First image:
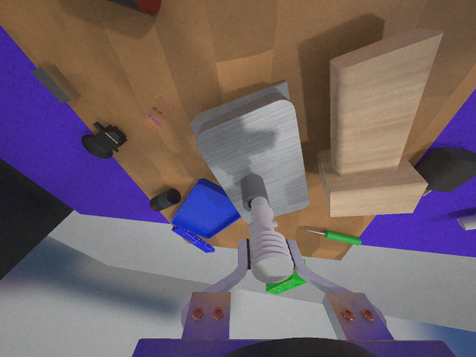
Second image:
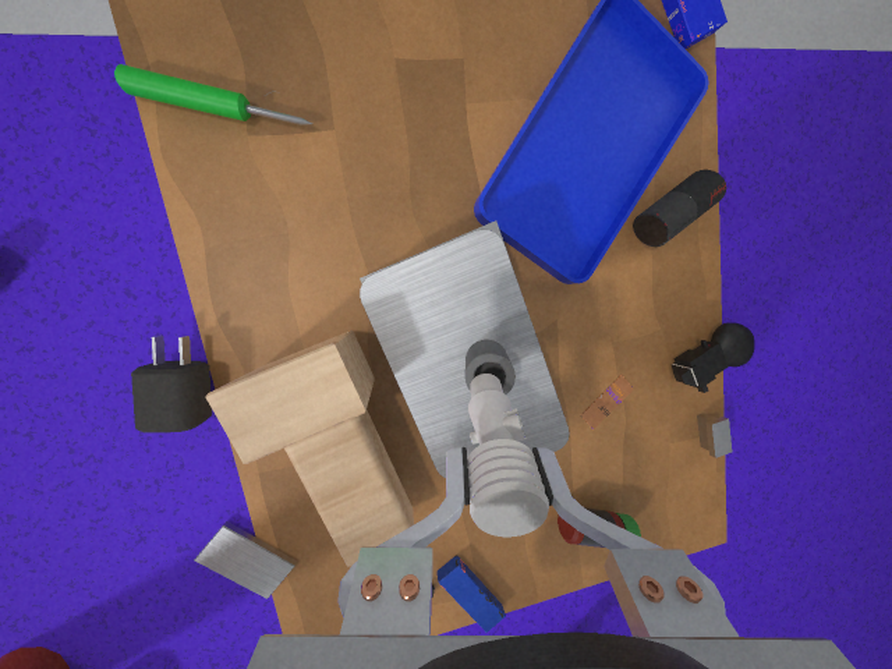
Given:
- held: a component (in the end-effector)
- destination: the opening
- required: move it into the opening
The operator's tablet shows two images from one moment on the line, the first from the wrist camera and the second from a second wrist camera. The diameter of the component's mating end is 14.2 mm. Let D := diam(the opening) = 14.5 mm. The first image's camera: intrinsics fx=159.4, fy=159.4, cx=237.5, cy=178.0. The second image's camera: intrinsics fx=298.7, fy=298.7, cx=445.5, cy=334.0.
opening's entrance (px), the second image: x=490, y=377
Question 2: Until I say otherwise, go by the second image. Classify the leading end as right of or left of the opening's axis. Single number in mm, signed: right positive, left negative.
-2.8
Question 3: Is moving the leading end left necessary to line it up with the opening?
no
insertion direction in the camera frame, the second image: [0.07, -0.21, 0.98]
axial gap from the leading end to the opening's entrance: 1.8 mm
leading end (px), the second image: x=485, y=385
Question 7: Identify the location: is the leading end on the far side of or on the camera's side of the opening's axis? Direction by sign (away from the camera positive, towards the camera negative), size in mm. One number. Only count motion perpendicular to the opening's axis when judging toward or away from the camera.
2.9
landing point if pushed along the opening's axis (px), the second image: x=485, y=384
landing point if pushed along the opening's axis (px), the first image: x=258, y=201
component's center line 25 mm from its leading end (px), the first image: x=263, y=223
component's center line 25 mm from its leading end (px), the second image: x=492, y=424
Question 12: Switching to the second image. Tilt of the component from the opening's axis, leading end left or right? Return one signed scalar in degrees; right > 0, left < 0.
-1.0
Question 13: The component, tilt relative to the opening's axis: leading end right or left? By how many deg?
1.0° left
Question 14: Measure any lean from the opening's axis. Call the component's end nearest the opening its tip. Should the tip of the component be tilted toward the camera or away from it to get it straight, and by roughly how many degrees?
Away from the camera, 14.4°
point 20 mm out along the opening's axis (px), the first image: x=259, y=223
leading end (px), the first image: x=259, y=203
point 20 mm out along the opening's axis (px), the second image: x=493, y=395
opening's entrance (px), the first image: x=256, y=204
